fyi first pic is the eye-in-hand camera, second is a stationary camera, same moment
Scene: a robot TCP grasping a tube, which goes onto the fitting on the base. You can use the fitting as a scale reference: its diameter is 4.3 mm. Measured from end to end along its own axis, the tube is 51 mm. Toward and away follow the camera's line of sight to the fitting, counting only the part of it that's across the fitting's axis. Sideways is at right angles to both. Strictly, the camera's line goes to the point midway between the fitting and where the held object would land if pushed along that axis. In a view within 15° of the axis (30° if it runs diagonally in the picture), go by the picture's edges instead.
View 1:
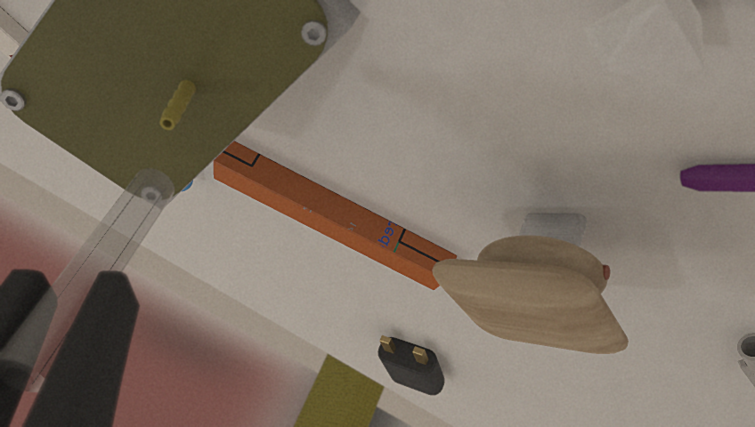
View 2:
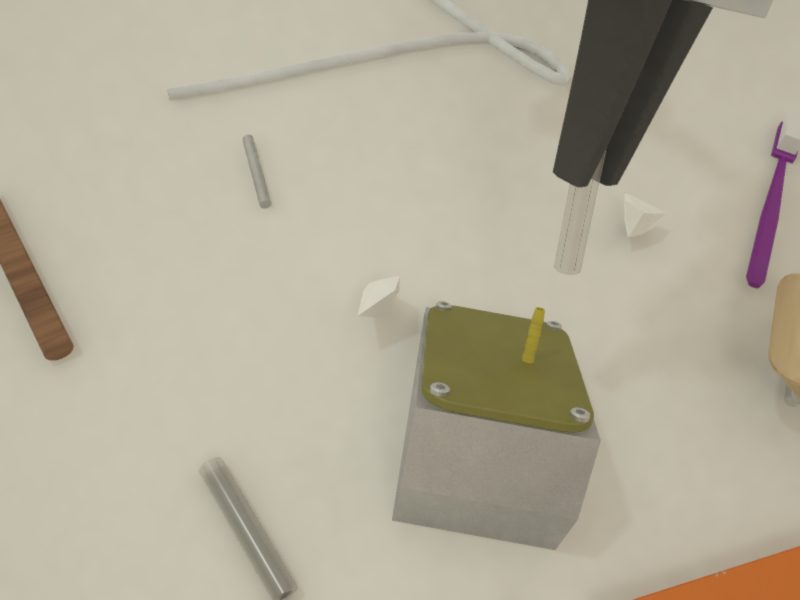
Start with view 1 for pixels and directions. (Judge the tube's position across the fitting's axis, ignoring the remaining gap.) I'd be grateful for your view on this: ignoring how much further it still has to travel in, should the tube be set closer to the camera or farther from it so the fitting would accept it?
closer

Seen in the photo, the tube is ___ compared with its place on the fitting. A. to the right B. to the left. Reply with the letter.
A

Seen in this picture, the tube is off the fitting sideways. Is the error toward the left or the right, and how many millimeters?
Toward the right, 4.0 mm

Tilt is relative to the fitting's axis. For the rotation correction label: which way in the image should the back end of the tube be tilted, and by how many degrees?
Right, 6°

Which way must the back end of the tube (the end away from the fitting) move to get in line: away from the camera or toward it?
Toward it

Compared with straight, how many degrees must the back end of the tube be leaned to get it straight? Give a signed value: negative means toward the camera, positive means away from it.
-7°

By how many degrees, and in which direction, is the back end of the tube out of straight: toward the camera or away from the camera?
7°, away from the camera
